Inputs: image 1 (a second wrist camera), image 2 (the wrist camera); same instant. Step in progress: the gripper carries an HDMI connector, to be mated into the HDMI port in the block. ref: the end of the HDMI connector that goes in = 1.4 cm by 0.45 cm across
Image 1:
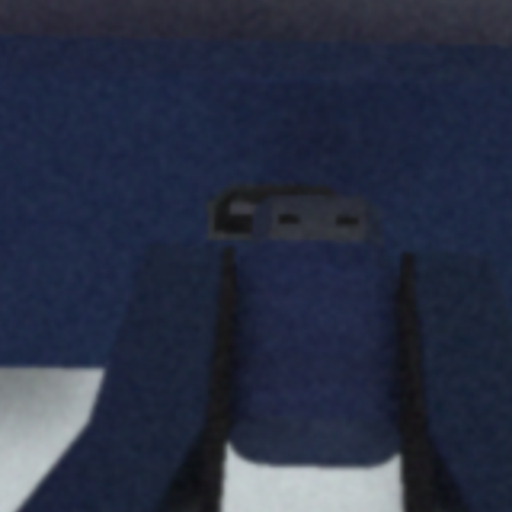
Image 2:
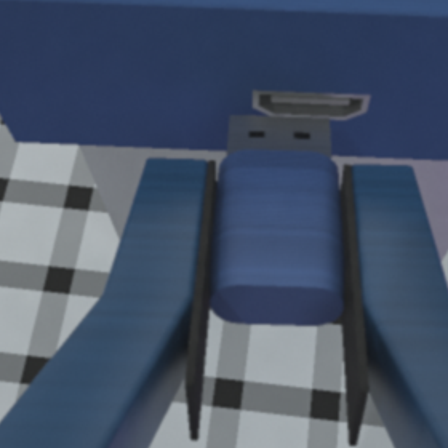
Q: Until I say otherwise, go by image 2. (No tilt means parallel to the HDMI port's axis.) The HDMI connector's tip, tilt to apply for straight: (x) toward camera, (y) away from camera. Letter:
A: x
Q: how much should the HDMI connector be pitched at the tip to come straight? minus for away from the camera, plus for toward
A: +19°
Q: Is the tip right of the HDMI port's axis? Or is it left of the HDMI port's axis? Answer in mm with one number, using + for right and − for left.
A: -4.3
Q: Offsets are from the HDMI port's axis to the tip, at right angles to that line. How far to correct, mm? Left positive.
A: -4.3 mm
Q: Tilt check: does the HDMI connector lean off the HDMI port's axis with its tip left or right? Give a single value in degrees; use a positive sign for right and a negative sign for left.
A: -1
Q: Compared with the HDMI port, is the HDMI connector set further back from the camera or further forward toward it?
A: Further back
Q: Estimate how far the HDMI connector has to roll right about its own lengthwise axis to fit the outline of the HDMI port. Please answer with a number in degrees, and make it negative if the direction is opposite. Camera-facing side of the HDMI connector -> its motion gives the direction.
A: 0
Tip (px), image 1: [317, 210]
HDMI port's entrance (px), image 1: [279, 212]
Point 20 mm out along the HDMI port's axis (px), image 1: [276, 288]
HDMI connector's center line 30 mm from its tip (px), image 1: [314, 429]
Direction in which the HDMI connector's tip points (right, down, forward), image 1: [0.03, -0.71, 0.71]
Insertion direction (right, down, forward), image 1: [0.01, -0.43, 0.90]
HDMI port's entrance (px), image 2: [309, 105]
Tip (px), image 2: [279, 127]
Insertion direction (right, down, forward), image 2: [0.05, -0.90, 0.43]
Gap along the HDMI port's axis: 2.9 mm
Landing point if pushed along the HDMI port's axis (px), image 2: [279, 110]
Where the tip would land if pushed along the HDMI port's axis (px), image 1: [317, 200]
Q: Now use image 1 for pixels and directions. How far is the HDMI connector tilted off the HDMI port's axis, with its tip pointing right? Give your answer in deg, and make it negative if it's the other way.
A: +2
